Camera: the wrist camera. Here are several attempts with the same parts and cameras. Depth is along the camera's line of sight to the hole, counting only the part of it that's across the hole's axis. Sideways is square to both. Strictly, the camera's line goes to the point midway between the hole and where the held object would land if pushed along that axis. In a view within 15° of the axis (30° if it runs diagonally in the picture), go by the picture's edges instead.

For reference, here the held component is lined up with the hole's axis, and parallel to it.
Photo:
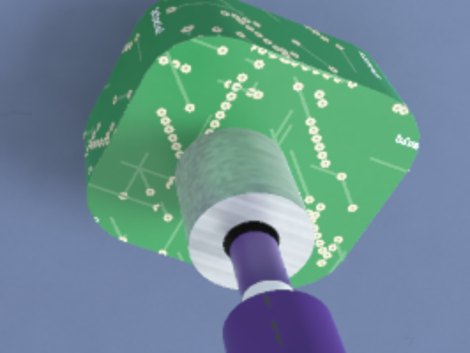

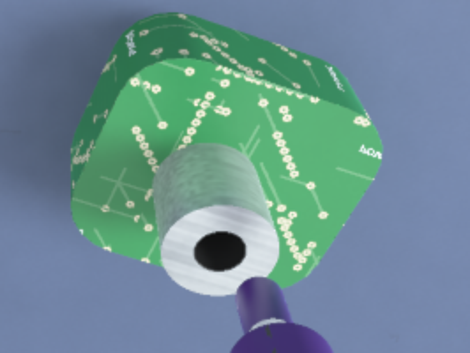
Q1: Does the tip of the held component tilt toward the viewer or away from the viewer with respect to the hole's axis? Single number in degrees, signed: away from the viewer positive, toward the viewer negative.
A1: 9
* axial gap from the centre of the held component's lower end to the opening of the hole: 5.5 mm

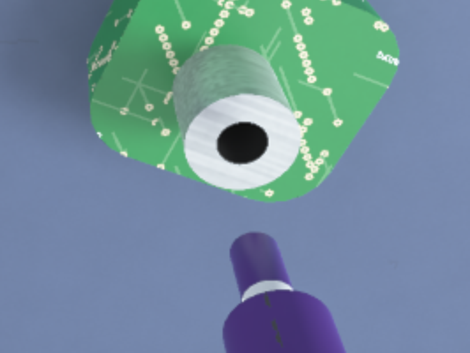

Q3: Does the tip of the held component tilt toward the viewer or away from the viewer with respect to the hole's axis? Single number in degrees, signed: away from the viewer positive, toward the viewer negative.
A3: 0

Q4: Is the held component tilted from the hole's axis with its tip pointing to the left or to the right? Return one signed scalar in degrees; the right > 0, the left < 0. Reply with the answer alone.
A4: 0
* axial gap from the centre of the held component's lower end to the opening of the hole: 11.1 mm

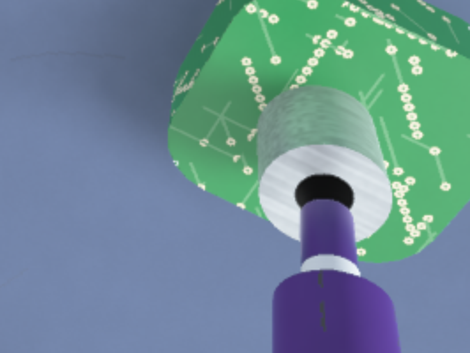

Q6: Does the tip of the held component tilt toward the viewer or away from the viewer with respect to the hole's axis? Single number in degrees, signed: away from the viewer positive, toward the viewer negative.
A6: -8

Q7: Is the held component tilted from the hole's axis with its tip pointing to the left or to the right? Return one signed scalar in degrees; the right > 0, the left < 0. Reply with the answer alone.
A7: 3
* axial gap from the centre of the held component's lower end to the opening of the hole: 4.5 mm

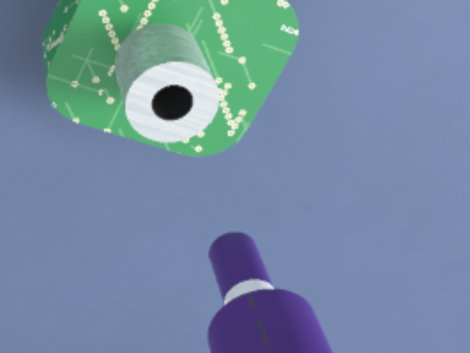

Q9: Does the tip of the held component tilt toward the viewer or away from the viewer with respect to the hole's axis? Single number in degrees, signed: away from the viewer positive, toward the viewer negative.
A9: 0

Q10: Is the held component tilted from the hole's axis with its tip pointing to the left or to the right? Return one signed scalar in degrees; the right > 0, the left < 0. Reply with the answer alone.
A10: 0
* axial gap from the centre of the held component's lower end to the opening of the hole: 29.8 mm
